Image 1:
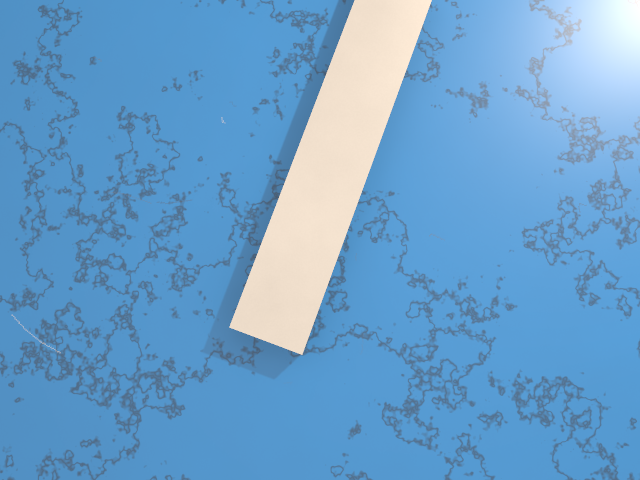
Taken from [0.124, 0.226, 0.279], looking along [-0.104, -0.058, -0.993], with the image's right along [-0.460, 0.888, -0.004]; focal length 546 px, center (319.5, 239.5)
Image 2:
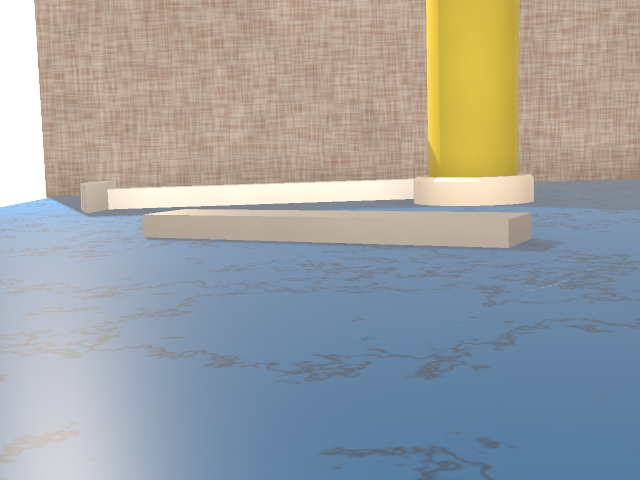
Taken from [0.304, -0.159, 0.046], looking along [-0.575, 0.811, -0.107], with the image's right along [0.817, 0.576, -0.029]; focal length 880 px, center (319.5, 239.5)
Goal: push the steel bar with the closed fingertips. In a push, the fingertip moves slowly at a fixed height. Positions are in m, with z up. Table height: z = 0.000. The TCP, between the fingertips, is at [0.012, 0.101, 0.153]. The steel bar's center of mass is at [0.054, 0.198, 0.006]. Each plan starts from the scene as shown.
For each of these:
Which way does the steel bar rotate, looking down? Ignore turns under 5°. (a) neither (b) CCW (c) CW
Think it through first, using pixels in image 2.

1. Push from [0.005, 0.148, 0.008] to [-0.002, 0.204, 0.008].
Center of mass: [323, 225]
Path: [181, 228] to [245, 218]
Looking along the push, its line passes 0.055 m left of the center of mass.
Pushing on the left turns it clockwise.
Answer: c

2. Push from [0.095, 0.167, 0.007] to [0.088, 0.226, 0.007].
Center of mass: [323, 225]
Path: [359, 233] to [410, 221]
Looking along the push, its line passes 0.037 m right of the center of mass.
Pushing on the right turns it counterclockwise.
Answer: b

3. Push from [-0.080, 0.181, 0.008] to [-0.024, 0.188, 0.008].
Center of mass: [323, 225]
Path: [113, 219] to [194, 220]
The line of the push goes through the center of mass.
That leaves almost no lever to turn it.
Answer: a
